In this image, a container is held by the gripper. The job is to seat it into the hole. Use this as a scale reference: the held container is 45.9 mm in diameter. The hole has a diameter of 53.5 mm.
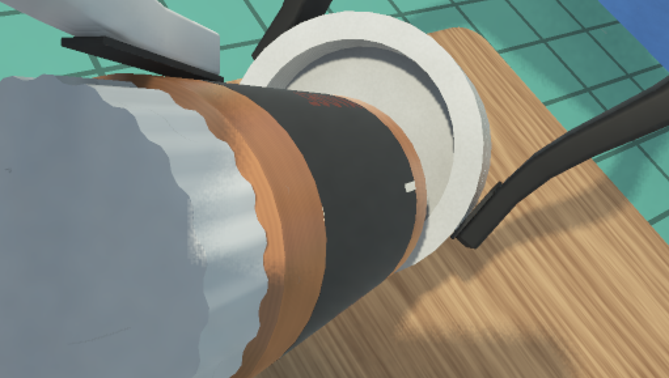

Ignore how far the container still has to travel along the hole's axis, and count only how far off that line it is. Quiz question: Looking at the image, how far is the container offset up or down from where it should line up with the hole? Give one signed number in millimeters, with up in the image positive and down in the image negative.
-11.3 mm

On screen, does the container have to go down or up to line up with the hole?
Up

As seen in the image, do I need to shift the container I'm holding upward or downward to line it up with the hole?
upward

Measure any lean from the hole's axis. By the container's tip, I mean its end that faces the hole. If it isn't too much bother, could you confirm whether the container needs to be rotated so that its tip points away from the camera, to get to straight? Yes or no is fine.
Yes

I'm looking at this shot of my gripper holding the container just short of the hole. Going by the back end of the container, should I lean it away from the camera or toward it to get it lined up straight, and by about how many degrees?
Toward the camera, 5°

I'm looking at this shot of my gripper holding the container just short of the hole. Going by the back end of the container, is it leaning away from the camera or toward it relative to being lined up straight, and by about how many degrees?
Away from the camera, 5°

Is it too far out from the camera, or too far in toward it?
Too far out from the camera, 1.0 mm.

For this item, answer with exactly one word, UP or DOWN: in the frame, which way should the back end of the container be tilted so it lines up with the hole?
UP

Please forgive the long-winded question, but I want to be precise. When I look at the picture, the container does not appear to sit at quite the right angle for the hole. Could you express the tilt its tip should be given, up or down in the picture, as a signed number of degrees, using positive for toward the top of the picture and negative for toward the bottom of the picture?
-2°

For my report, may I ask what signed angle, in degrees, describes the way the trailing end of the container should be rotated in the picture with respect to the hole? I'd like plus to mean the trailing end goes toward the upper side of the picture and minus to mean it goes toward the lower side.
+2°
